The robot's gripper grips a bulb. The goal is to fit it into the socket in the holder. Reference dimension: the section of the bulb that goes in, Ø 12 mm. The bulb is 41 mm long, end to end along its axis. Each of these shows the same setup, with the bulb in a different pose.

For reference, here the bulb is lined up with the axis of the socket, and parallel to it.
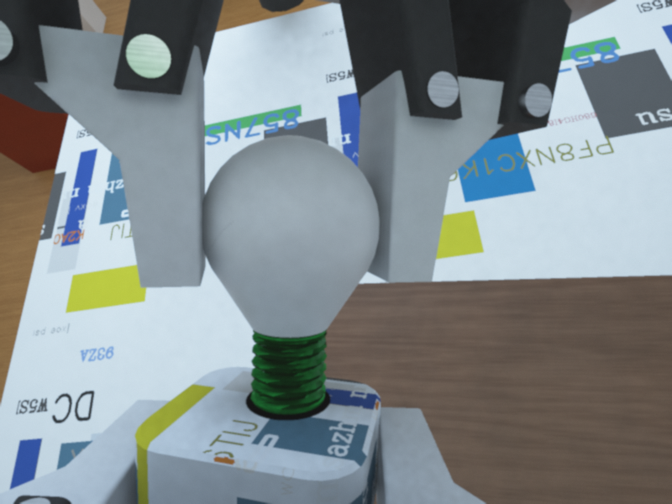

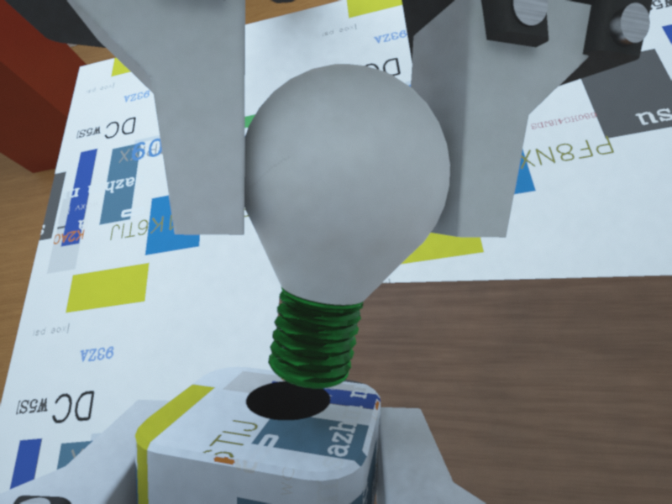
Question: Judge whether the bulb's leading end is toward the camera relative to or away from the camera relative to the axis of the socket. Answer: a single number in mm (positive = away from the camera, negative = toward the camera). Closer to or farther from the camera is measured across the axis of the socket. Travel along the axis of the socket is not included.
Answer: -6.5
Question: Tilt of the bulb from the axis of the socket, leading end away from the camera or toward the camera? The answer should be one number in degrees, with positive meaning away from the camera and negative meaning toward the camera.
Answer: +6
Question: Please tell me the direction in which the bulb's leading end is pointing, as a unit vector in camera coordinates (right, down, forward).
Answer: [-0.18, 0.96, 0.20]
